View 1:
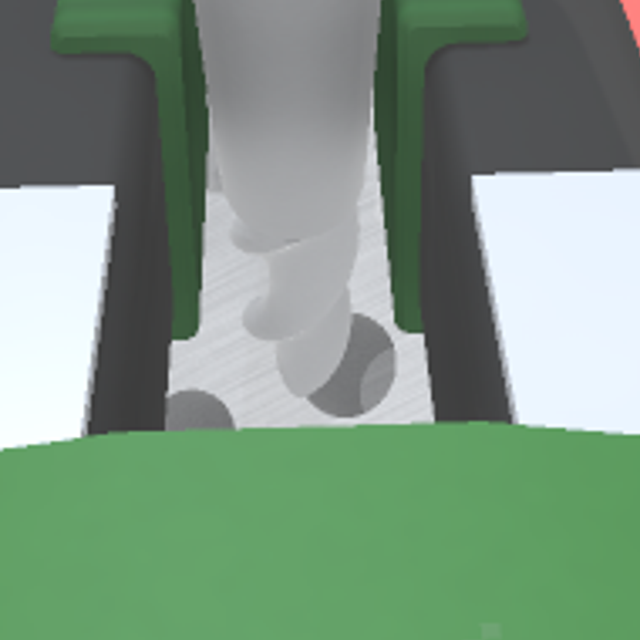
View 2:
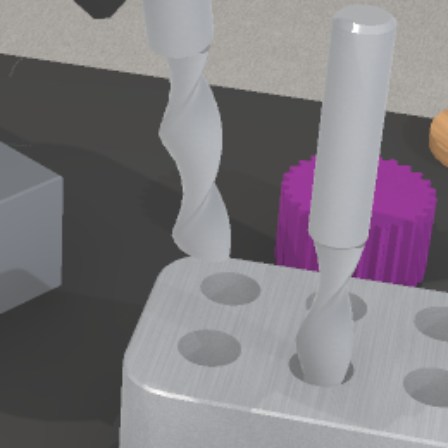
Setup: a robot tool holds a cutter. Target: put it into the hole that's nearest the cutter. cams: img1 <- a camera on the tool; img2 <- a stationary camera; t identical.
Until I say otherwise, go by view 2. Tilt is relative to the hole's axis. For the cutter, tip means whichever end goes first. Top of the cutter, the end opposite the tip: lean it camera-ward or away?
Away
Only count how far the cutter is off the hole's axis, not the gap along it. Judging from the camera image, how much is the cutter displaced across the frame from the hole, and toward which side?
2.8 mm toward the left
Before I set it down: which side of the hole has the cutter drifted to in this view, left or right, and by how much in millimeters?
Left, 2.8 millimeters
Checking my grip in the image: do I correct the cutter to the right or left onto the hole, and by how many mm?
Right, 2.8 mm
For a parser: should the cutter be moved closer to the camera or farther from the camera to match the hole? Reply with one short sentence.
It should be moved farther from the camera.
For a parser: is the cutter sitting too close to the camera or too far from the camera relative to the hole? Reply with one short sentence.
It is too close to the camera.
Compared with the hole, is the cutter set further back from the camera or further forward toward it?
Further forward
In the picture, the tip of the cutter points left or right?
right
